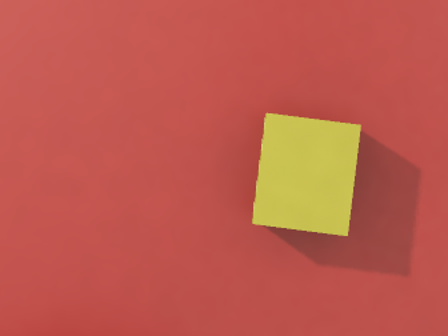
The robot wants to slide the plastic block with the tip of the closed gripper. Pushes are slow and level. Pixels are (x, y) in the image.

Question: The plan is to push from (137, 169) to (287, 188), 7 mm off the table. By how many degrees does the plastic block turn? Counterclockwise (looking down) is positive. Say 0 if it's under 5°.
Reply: 29
